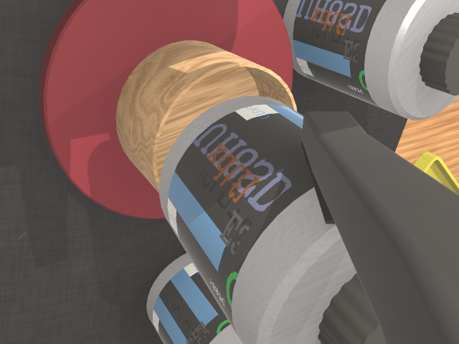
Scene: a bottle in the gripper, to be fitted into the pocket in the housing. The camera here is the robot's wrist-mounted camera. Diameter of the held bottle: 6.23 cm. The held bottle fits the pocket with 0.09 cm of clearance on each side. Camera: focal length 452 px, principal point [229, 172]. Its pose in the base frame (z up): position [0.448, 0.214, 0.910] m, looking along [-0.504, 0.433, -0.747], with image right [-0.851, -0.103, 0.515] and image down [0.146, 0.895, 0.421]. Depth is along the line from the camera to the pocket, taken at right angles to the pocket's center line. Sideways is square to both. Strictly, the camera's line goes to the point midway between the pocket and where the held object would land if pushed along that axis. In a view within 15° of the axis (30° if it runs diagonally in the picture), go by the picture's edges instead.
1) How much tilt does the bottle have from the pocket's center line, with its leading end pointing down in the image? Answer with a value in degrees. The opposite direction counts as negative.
-4

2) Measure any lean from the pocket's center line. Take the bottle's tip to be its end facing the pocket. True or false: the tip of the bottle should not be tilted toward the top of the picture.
True

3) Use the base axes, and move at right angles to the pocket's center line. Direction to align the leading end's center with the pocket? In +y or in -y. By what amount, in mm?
5 mm -y

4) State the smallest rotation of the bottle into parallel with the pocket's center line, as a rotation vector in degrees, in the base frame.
[1, -5, 0]

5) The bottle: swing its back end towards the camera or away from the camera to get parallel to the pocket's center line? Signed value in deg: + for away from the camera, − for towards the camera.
+3

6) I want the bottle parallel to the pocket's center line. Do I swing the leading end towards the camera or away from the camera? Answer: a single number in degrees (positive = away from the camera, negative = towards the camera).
-3

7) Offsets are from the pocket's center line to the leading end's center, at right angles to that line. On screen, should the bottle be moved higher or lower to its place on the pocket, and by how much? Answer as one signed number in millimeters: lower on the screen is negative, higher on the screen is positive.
+7 mm

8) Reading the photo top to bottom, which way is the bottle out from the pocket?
Toward the bottom

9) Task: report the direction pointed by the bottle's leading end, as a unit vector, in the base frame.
[-0.09, -0.02, -1.00]

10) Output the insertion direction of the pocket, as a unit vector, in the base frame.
[0.00, 0.00, -1.00]
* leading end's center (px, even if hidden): [237, 173]
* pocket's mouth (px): [231, 146]
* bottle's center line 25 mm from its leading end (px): [270, 207]
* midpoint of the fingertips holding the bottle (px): [312, 237]
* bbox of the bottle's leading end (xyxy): [163, 99, 302, 238]
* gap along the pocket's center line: 13 mm
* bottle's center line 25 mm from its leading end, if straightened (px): [276, 205]
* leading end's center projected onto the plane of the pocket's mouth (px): [219, 159]
